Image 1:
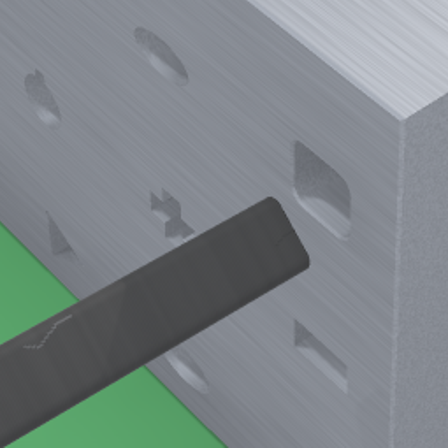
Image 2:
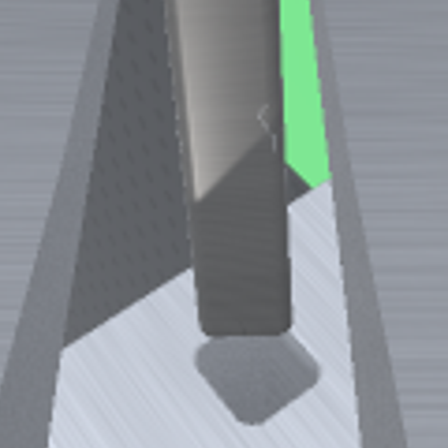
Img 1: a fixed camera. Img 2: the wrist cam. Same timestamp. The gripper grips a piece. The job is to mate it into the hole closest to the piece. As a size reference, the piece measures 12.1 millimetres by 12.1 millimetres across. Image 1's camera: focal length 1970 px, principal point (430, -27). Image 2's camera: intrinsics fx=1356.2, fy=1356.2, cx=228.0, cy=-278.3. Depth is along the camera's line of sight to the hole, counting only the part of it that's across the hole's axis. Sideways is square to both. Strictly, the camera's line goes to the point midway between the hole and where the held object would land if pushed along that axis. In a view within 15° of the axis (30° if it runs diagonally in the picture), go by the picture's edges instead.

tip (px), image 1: (278, 238)
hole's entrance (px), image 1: (320, 190)
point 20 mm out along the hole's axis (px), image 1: (217, 255)
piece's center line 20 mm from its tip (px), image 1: (170, 299)
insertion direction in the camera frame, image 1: [0.73, -0.42, 0.54]
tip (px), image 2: (245, 294)
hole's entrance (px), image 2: (257, 362)
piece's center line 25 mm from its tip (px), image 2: (236, 173)
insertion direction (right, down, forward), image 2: [0.00, 0.85, 0.53]
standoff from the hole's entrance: 10.9 mm
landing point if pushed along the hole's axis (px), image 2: (244, 344)
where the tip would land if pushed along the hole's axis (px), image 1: (333, 203)

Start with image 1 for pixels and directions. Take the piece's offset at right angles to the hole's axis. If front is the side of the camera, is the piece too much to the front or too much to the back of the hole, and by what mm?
Too much to the front, 1.6 mm.

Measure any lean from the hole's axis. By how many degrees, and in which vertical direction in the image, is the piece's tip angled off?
2° down

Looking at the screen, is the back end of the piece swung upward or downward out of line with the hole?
upward

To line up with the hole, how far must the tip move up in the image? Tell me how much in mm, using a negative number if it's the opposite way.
2.7

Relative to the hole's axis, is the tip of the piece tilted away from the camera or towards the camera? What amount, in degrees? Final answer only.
3 degrees away

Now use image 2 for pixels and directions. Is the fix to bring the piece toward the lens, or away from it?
Toward the lens, 2.6 mm.

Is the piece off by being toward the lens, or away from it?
Away from the lens, 2.6 mm.
